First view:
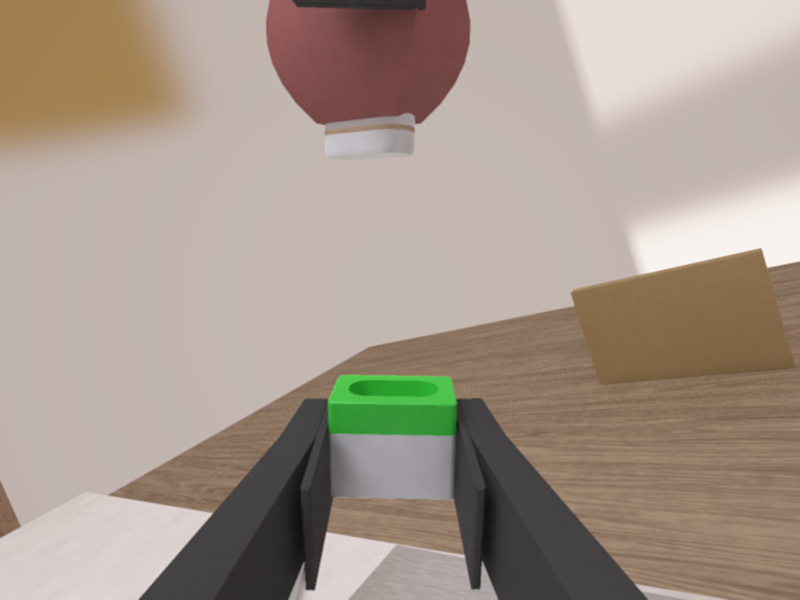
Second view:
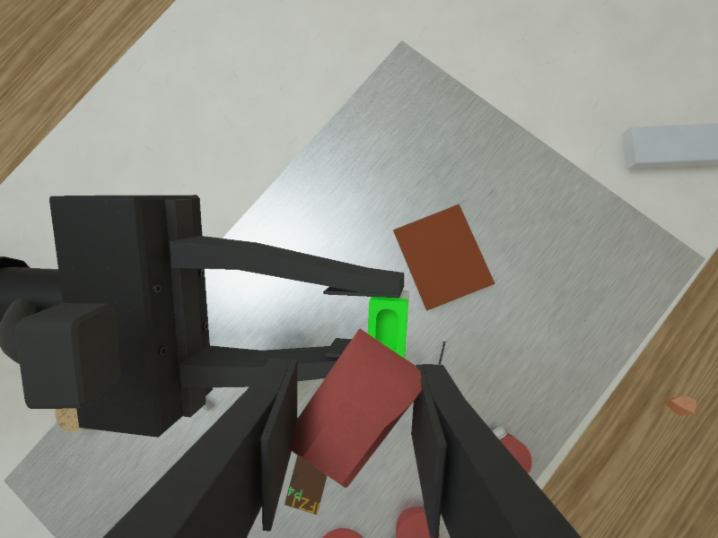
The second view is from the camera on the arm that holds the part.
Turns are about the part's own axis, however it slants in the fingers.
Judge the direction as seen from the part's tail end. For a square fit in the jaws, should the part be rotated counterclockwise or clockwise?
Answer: Counterclockwise
